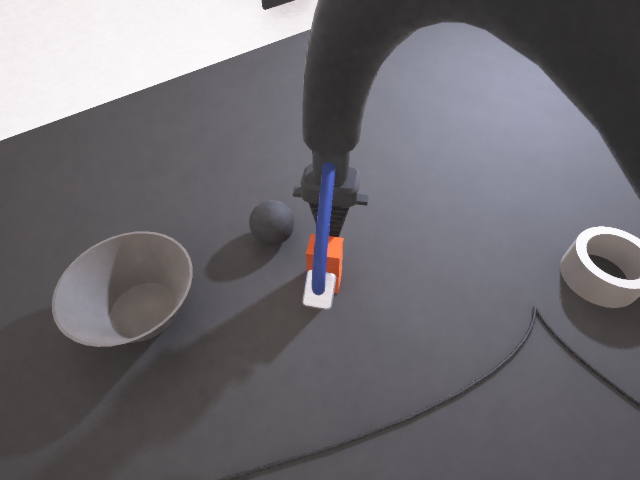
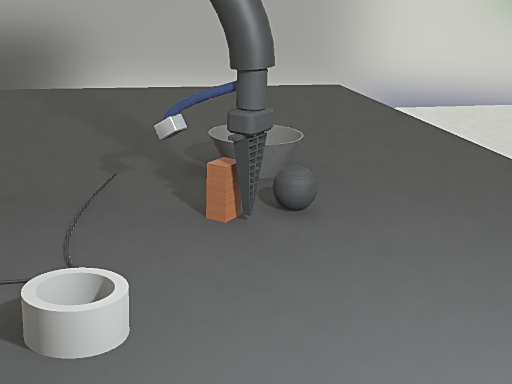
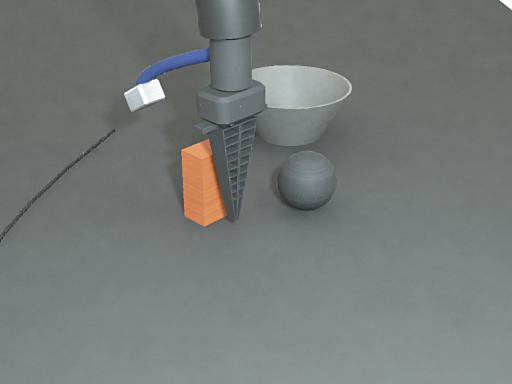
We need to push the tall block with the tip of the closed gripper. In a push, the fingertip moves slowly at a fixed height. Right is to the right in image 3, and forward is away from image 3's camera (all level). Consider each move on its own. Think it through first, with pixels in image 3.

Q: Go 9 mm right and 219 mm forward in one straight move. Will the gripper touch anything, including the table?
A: Path of the gripper's tip: (233, 218) to (244, 136)
Height above the table: 11 mm to 11 mm
After 22 mm, a finger hits the tall block at (230, 147).
Answer: Yes

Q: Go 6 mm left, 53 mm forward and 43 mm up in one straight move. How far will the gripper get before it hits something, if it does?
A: Path of the gripper's tip: (233, 218) to (228, 161)
Height above the table: 11 mm to 54 mm
After 25 mm, a finger hits the tall block at (230, 147).
Answer: About 25 mm
